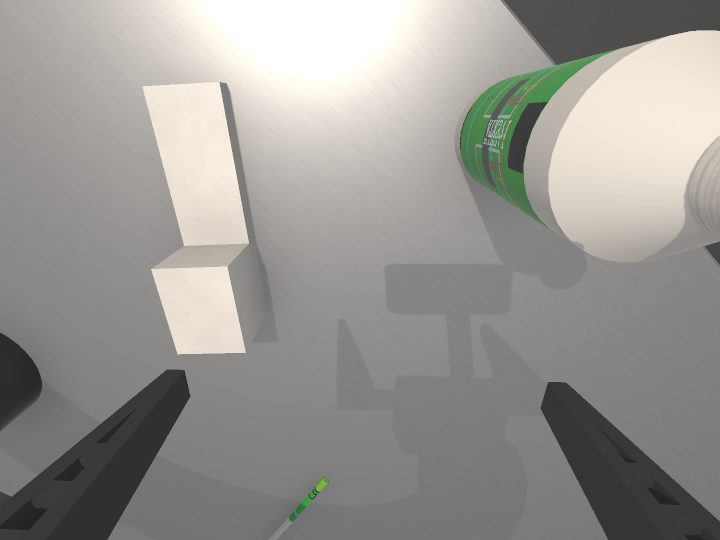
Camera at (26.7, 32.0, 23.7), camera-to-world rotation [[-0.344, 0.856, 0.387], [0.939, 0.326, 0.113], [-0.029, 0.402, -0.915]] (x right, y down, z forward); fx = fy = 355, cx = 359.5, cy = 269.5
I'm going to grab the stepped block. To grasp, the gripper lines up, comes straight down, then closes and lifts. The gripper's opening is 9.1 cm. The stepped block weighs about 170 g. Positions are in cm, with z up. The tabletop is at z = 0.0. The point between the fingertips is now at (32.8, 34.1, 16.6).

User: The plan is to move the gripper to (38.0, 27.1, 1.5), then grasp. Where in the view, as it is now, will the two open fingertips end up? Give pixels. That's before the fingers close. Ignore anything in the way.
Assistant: (177, 255) and (310, 258)

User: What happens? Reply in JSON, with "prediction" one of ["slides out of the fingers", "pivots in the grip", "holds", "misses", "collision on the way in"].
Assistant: {"prediction": "holds"}
